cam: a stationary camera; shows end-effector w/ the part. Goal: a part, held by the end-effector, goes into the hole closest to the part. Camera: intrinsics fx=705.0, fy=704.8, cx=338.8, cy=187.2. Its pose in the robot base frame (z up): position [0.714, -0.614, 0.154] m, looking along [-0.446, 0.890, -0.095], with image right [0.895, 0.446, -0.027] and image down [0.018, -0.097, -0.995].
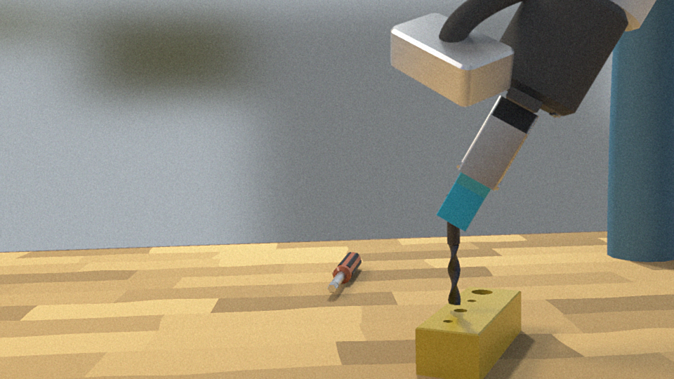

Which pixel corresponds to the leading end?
[454, 304]
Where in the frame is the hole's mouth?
[460, 310]
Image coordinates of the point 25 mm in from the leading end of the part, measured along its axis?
[453, 267]
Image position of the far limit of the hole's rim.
[460, 308]
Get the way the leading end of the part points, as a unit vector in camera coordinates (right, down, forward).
[0.05, 0.98, 0.20]
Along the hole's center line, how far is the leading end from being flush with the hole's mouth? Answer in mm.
4.1 mm
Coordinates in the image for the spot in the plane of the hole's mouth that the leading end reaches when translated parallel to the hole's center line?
[454, 310]
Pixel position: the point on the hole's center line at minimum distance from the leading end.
[460, 304]
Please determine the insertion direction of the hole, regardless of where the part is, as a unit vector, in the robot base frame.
[0.00, 0.00, -1.00]
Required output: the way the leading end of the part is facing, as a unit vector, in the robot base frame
[-0.03, 0.10, -0.99]
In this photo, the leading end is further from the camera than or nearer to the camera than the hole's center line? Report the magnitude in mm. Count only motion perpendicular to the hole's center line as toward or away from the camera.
Hard to tell from this view: probably between 1.0 mm nearer and 9.0 mm further. A closer look or another angle would help.
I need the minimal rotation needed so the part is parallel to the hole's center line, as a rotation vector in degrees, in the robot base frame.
[-6, -2, 0]
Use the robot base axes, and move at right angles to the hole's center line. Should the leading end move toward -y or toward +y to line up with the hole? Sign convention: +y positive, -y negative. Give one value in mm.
0.7
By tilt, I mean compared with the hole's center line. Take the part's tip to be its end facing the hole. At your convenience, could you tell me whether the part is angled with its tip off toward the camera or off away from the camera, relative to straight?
Away
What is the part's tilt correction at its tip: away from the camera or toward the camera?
The tip needs 6° toward the camera.
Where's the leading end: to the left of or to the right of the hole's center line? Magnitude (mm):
3.8 mm left
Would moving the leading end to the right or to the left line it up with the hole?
right
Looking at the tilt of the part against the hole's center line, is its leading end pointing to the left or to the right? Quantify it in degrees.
0 degrees
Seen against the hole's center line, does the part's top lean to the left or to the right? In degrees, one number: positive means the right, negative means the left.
0
